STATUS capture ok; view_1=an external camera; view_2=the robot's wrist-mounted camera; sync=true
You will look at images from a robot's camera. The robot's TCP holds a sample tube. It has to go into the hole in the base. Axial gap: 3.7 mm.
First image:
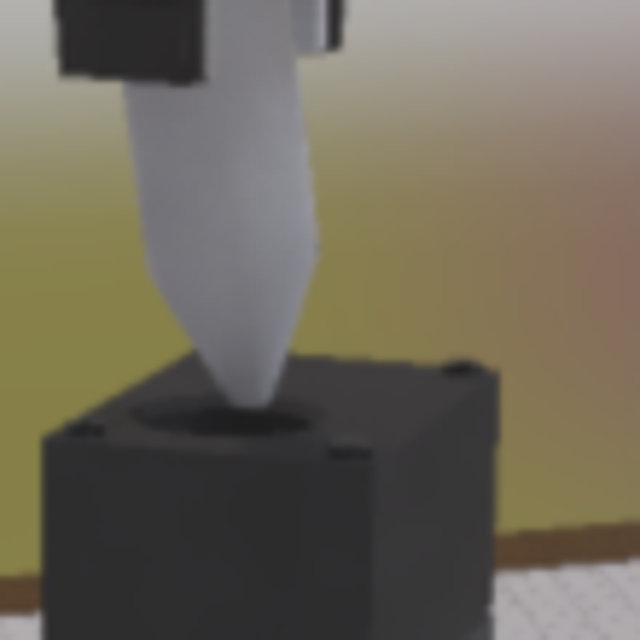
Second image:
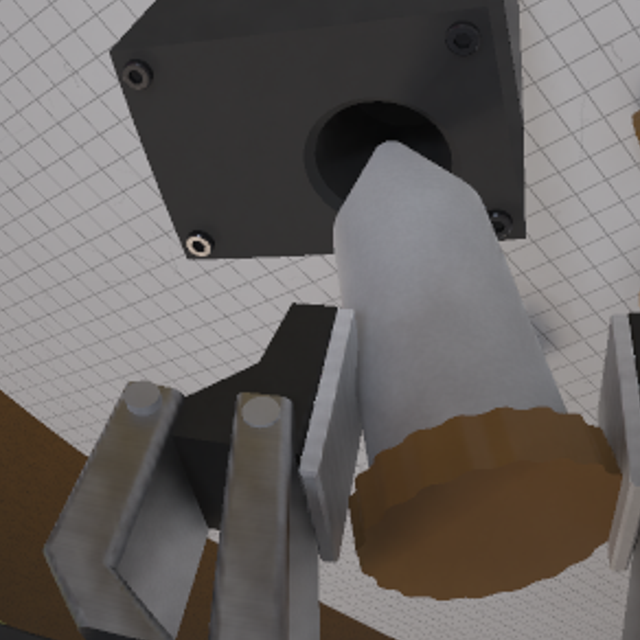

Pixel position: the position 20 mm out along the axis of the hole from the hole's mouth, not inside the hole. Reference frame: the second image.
(367, 226)

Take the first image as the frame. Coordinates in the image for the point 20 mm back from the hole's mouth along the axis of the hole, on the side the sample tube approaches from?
(230, 293)

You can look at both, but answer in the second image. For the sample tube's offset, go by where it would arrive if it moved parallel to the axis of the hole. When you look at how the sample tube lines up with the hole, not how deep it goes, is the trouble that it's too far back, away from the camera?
No

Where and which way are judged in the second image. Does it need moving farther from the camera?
Yes.

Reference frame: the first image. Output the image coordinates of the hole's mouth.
(228, 414)

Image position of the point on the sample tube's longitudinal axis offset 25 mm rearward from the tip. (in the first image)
(232, 256)

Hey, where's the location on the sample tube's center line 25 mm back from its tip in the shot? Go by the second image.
(411, 233)

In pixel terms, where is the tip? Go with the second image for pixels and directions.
(390, 155)

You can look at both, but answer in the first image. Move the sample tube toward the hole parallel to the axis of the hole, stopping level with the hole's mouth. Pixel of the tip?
(250, 421)

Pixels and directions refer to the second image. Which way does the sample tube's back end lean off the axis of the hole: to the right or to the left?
right

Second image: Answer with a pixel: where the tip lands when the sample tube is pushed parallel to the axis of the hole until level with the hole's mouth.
(392, 145)

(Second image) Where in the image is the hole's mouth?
(381, 166)

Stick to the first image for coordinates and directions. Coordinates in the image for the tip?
(250, 398)

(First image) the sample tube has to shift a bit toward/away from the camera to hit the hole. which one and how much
away, 4.7 mm

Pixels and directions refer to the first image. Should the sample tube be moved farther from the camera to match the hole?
Yes

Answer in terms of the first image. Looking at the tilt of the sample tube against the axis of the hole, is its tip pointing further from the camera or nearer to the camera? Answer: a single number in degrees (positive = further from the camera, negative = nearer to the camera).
13

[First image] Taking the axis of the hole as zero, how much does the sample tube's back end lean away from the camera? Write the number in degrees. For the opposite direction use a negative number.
-13
